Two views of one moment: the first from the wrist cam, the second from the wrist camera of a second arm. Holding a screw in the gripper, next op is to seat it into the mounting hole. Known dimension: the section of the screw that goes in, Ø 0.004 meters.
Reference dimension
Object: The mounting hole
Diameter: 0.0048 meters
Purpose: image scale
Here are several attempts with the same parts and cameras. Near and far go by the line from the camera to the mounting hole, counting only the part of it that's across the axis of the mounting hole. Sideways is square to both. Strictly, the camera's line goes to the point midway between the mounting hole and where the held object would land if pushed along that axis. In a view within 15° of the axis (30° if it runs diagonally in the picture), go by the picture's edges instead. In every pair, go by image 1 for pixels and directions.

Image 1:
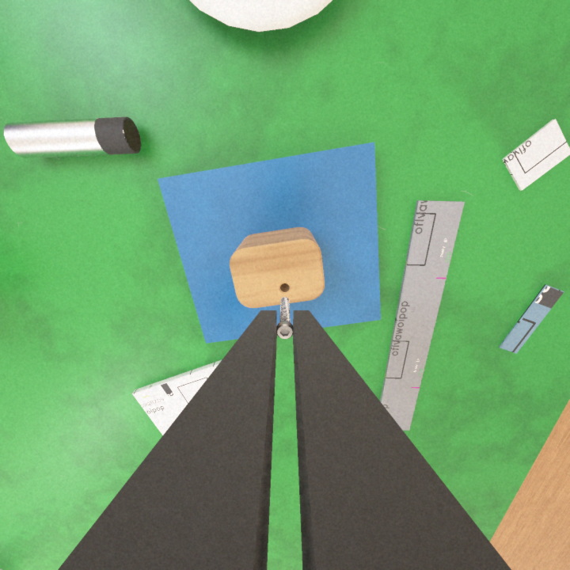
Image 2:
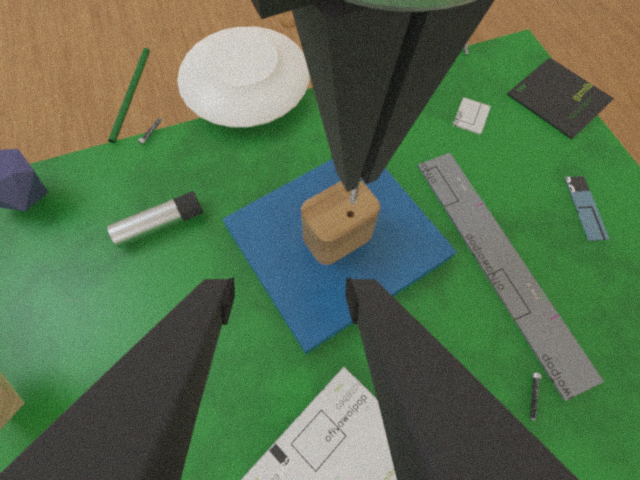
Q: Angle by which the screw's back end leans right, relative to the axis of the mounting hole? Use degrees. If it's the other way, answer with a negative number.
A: 0
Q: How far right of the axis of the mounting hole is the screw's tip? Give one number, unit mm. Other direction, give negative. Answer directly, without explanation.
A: 0.0
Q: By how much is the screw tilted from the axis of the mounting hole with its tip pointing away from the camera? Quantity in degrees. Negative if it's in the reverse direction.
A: 0
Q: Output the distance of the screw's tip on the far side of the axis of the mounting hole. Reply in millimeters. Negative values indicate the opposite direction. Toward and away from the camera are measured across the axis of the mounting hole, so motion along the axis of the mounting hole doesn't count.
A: 0.0
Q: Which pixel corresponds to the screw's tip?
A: [284, 300]
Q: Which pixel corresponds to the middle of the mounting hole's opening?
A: [284, 288]
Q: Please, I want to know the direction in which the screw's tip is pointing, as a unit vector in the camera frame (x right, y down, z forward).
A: [0.00, -0.35, 0.94]

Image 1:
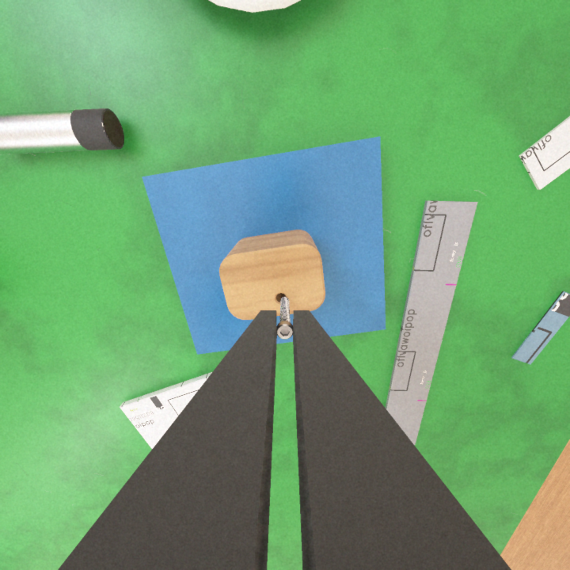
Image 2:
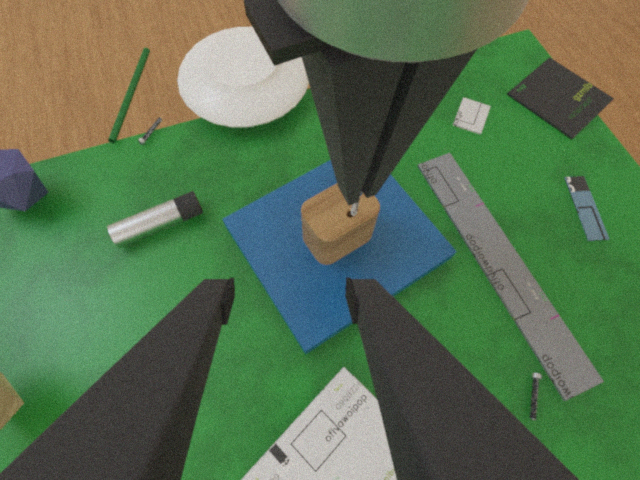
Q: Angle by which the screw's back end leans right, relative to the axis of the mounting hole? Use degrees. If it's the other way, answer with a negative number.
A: 0
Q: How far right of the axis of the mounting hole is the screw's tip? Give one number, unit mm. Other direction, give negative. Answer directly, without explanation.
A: 1.7
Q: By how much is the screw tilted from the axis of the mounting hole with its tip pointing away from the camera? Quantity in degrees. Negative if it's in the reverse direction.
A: 0
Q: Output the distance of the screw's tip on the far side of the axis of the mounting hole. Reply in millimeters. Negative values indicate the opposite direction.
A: 0.6
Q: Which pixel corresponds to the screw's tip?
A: [284, 300]
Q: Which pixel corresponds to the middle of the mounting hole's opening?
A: [281, 298]
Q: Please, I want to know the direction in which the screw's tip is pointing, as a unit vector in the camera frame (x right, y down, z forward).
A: [0.00, -0.35, 0.94]

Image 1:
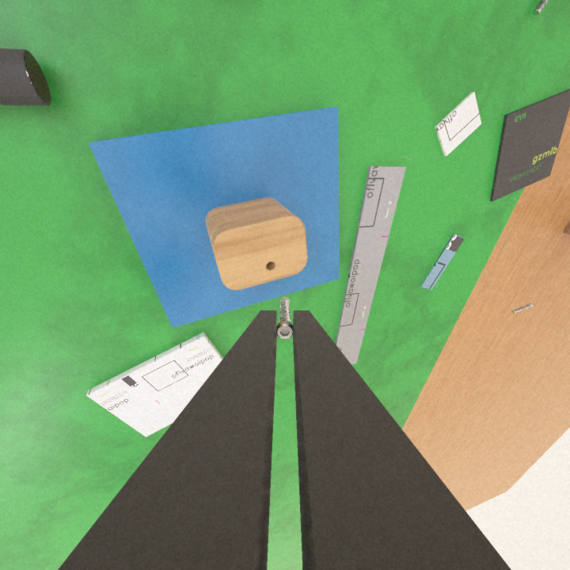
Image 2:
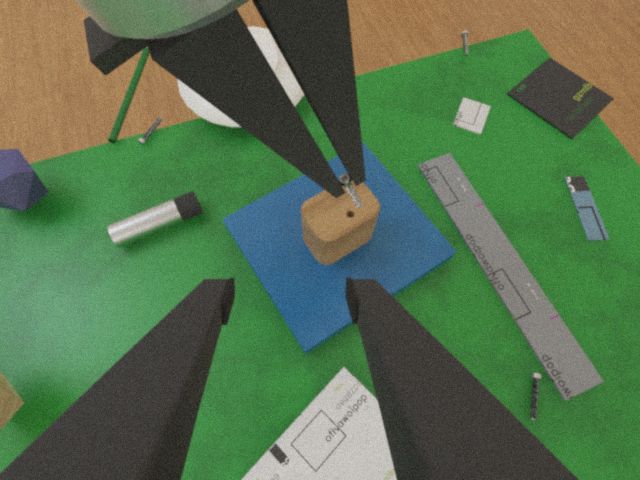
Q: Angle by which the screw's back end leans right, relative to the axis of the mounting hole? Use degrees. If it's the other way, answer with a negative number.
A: -12
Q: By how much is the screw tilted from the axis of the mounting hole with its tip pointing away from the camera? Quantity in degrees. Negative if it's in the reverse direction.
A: 18
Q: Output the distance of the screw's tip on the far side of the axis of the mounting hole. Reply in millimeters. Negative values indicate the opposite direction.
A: 6.0
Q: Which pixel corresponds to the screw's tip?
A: [284, 300]
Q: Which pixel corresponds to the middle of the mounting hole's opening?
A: [271, 266]
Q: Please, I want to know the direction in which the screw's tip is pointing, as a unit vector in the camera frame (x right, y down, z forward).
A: [0.00, -0.35, 0.94]

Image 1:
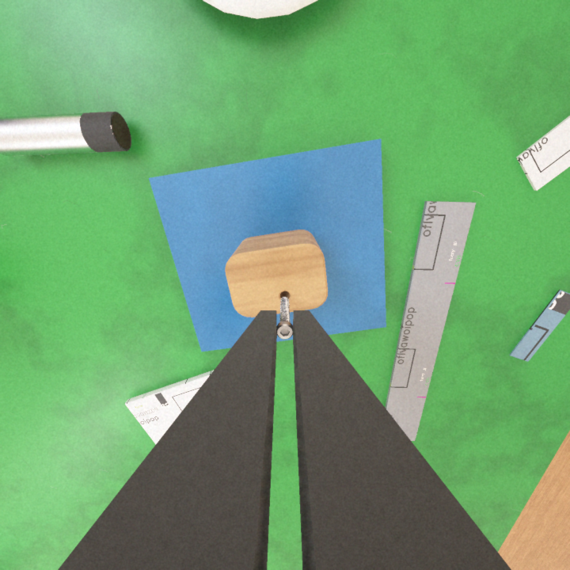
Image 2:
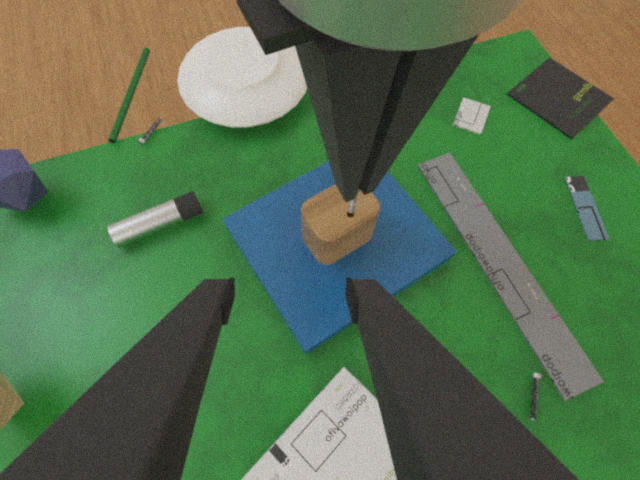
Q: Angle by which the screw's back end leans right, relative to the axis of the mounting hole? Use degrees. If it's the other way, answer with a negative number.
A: 0
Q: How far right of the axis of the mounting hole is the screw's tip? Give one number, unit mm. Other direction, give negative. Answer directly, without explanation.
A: -0.1
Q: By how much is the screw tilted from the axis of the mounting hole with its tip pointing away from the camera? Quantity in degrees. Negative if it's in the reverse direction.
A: 0
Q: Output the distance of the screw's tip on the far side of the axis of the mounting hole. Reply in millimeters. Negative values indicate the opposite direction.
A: 0.1
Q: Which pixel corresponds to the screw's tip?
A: [284, 300]
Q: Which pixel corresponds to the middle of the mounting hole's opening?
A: [285, 296]
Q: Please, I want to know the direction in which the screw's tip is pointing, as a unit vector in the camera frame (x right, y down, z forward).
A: [0.00, -0.35, 0.94]
